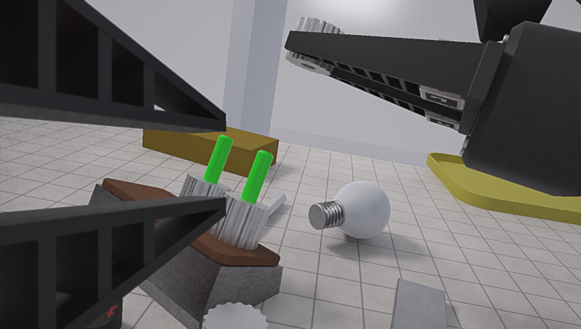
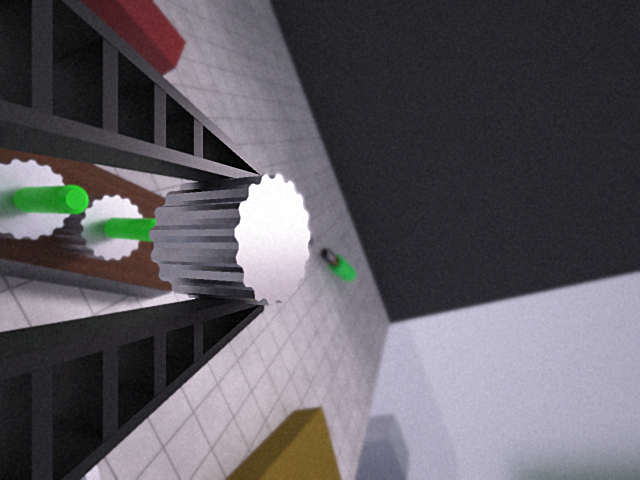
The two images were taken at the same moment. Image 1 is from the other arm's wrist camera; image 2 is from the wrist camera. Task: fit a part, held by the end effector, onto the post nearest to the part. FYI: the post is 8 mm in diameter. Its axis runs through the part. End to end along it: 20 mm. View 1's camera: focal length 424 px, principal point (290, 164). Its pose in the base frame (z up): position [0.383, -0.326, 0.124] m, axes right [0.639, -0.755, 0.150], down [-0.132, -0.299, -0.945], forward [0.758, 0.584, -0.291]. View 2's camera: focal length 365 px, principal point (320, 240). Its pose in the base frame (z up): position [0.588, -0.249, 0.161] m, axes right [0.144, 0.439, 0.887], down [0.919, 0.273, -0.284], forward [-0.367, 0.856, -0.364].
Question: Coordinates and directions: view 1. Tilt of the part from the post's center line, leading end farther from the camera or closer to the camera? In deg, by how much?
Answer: 2.4 deg farther
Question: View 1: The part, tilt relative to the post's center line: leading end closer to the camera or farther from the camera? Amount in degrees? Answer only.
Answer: 2.4 deg farther
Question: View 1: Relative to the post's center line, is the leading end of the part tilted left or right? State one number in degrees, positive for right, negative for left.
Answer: 1.4
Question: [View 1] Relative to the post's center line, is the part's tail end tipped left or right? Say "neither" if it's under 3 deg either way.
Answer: neither
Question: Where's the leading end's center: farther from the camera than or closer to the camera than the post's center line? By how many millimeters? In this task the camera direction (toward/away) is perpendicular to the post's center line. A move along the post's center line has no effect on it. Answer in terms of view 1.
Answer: 7.9 mm farther
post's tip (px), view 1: (266, 151)
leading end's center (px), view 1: (308, 66)
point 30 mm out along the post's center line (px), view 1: (289, 93)
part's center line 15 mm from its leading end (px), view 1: (318, 37)
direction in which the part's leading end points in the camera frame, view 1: [-0.34, 0.94, 0.06]
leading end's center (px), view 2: (199, 240)
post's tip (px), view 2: (76, 199)
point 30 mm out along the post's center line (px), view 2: (148, 199)
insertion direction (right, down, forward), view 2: [-0.88, -0.05, 0.47]
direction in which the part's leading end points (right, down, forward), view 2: [-0.89, 0.00, 0.46]
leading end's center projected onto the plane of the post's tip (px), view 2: (73, 231)
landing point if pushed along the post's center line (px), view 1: (274, 154)
